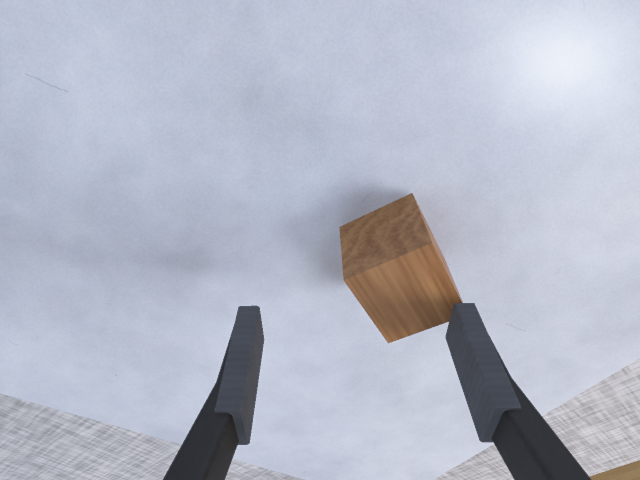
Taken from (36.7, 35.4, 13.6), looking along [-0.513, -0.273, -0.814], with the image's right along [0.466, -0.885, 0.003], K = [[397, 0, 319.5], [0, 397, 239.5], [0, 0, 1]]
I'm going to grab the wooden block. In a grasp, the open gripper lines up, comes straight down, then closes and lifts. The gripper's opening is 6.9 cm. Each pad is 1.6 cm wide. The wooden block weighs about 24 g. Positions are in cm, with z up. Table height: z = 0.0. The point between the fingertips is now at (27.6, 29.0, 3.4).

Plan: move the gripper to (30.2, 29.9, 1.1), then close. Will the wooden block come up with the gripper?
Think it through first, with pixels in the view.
Open fingertips: (275, 227) and (457, 224)
Their height above the table: 1.1 cm
Way in: clear.
The fingers overlap it by 2.2 cm from their tips.
They only catch its edge, so the first finger pushes it aside.
Answer: No.

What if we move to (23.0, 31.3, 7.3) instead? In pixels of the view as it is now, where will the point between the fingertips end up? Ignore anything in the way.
(236, 472)

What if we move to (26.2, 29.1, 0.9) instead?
(333, 298)
